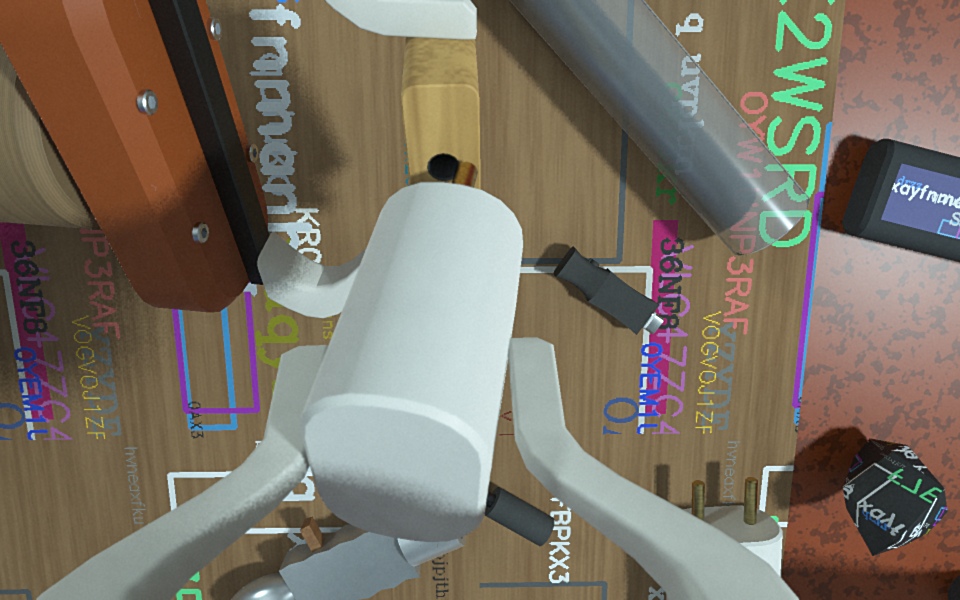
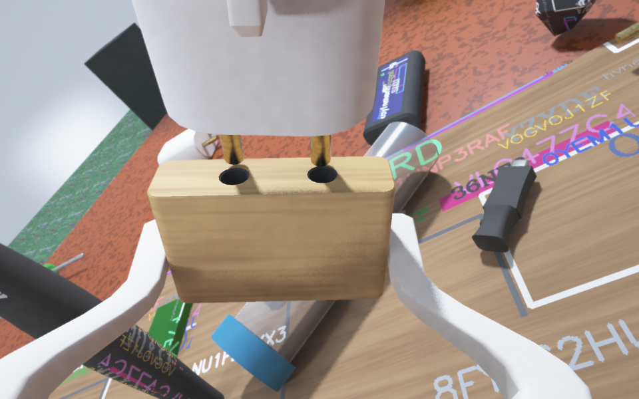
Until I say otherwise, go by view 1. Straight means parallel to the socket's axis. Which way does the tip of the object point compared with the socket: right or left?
Right
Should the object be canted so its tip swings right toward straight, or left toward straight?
Left
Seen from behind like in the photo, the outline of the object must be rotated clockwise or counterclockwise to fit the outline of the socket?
counterclockwise
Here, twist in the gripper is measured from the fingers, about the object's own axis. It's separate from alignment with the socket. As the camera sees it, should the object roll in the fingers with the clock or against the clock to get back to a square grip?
against the clock
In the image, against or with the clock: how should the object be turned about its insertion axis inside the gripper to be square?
against the clock
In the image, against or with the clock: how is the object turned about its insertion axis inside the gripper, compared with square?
with the clock
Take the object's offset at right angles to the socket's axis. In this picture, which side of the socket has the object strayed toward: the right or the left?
It has strayed toward the right.
